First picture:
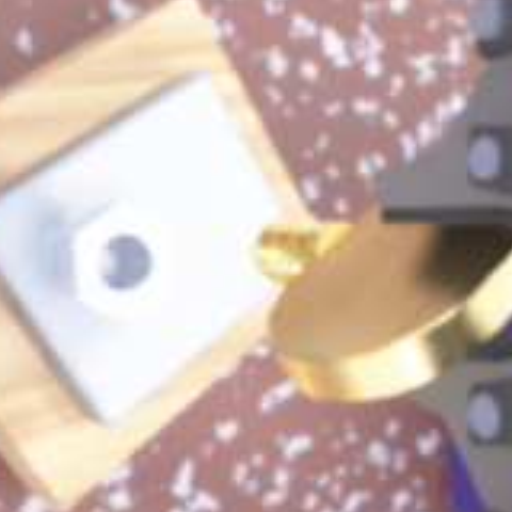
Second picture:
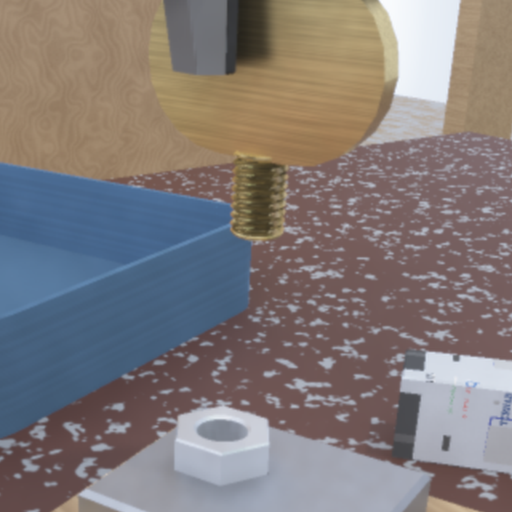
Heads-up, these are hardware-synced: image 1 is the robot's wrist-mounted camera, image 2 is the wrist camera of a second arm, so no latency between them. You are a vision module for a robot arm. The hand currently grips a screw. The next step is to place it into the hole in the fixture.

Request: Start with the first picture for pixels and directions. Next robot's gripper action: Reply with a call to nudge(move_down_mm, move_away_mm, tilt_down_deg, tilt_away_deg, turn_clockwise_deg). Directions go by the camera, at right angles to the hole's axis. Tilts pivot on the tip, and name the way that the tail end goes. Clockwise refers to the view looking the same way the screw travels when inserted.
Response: nudge(3.9, -3.0, -1, -4, 0)
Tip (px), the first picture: [276, 251]
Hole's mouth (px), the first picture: [126, 262]
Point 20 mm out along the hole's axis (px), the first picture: [184, 268]
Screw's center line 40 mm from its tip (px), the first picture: [483, 272]
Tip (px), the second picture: [256, 232]
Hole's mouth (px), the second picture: [222, 428]
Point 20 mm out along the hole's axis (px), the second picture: [226, 336]
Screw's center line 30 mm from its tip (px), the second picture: [267, 61]
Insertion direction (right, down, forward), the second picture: [0.00, 0.91, 0.42]
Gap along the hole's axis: 41 mm
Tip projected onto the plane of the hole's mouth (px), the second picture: [245, 432]
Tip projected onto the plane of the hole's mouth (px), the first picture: [144, 242]
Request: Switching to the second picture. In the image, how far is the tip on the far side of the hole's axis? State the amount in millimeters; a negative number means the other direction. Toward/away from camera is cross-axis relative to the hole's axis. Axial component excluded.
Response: -1
